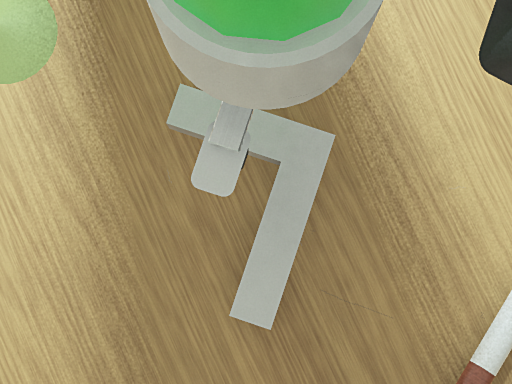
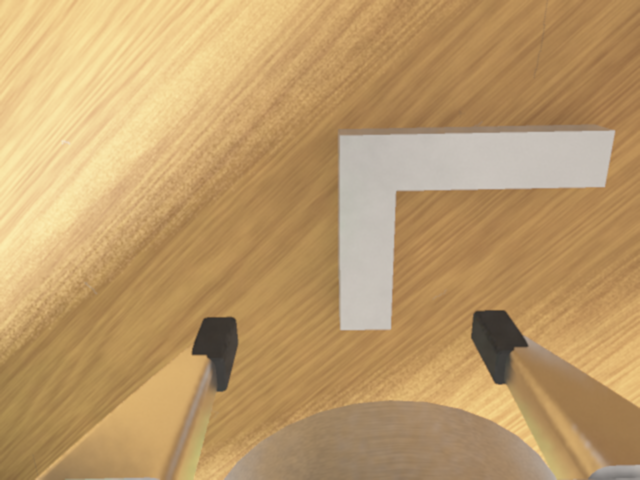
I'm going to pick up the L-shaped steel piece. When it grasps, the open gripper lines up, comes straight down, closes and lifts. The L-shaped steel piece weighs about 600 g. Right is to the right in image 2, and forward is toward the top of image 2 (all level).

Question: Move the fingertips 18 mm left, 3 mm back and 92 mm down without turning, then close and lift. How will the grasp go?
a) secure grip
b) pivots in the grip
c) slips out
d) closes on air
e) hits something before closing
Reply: e

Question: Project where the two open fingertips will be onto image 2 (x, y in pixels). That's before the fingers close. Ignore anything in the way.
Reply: (226, 235) and (377, 232)

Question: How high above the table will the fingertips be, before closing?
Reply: 7 mm

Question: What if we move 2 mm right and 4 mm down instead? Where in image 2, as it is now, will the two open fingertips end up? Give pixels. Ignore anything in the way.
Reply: (245, 324) and (473, 318)
